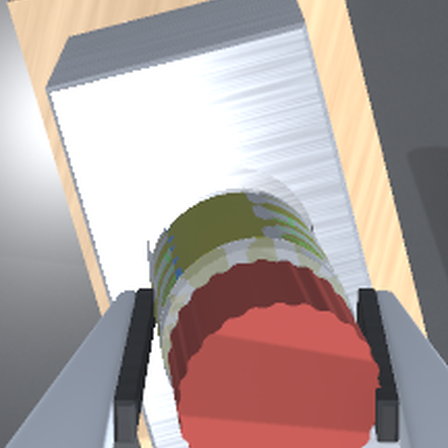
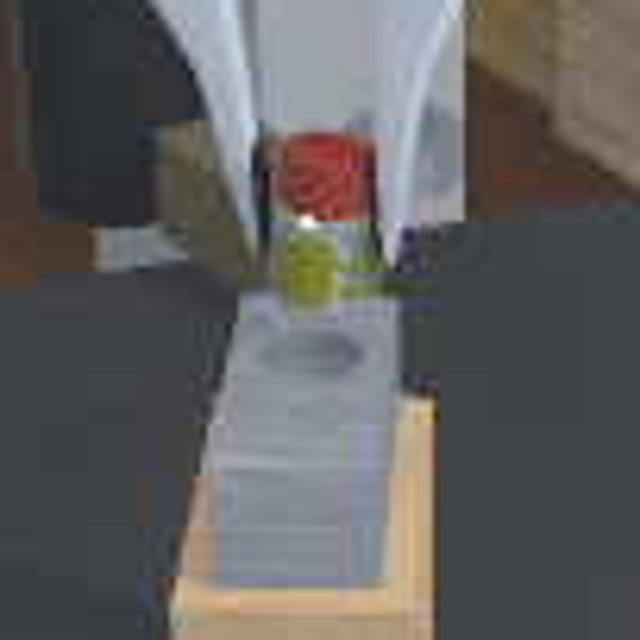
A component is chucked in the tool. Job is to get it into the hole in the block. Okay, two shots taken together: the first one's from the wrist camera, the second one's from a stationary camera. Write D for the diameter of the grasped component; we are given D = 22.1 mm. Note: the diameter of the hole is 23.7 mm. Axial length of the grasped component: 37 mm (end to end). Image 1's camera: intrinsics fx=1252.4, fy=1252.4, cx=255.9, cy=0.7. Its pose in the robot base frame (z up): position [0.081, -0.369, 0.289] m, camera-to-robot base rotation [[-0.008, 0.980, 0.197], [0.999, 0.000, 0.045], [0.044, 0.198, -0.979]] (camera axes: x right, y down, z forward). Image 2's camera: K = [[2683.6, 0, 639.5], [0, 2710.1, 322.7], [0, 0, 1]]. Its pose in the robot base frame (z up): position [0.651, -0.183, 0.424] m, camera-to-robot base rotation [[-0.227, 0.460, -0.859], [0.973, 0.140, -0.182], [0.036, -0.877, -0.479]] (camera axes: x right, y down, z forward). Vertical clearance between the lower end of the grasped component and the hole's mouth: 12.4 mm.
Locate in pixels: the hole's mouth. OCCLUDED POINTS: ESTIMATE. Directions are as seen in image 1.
[230, 247]

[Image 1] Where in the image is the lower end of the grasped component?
[233, 265]

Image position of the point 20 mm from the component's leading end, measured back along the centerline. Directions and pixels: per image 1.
[255, 329]

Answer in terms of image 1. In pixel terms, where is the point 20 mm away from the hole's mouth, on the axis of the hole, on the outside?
[234, 310]

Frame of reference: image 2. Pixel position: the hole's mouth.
[311, 355]

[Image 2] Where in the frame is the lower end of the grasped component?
[314, 301]

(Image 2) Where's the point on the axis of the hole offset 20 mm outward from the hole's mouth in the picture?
[309, 276]

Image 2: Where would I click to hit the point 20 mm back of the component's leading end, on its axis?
[322, 221]

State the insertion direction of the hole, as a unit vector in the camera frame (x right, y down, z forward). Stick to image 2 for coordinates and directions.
[-0.04, 0.88, 0.48]

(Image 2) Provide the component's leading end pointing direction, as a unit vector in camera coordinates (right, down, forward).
[-0.14, 0.87, 0.47]

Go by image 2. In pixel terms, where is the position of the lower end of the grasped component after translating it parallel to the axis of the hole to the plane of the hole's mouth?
[315, 349]

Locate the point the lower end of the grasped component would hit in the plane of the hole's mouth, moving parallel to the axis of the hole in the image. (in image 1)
[231, 229]

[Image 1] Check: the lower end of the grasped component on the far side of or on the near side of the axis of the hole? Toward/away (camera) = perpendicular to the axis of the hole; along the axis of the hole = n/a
Near side

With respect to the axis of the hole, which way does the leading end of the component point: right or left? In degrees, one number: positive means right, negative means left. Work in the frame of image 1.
-6

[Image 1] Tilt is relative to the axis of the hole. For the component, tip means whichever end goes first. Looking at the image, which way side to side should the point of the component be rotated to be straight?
Right
